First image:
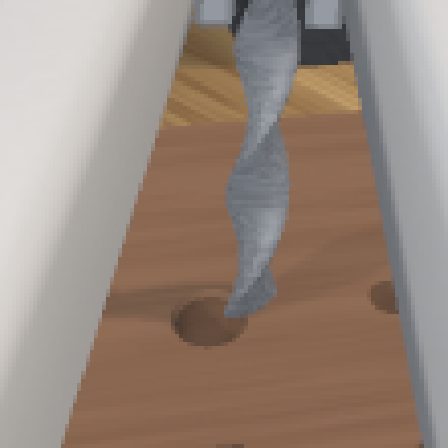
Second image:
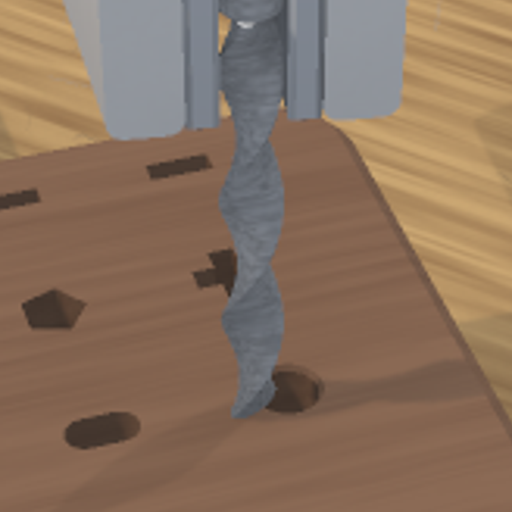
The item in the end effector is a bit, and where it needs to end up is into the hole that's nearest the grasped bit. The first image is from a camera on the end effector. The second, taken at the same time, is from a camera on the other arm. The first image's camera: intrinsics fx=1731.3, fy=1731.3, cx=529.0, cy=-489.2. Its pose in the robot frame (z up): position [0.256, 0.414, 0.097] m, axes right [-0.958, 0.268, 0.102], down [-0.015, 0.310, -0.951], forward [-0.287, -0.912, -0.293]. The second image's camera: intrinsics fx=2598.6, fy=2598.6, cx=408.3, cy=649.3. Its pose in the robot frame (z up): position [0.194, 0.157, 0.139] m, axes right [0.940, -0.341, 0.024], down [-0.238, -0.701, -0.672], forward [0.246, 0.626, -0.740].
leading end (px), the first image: (250, 302)
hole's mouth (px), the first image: (210, 317)
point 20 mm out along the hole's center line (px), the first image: (223, 93)
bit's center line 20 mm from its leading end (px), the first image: (265, 68)
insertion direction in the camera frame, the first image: [-0.10, 0.95, 0.29]
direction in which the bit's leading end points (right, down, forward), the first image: [-0.09, 0.97, 0.22]
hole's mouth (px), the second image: (287, 388)
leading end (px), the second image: (253, 401)
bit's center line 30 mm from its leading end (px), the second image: (250, 108)
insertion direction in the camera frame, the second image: [-0.02, 0.67, 0.74]
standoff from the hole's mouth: 0 mm
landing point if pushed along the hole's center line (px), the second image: (253, 403)
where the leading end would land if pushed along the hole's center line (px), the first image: (250, 304)

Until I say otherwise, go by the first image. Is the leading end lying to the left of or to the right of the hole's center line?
right

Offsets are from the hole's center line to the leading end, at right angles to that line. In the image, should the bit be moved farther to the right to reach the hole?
No

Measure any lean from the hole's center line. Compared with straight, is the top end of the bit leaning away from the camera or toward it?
Away

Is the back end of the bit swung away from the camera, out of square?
Yes

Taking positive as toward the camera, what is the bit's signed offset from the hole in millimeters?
-1 mm

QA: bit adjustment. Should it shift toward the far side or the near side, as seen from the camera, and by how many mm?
Near side, 1 mm

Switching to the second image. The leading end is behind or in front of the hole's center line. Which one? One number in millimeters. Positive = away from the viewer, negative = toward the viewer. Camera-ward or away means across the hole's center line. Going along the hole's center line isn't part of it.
-2

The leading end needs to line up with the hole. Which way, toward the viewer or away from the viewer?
away
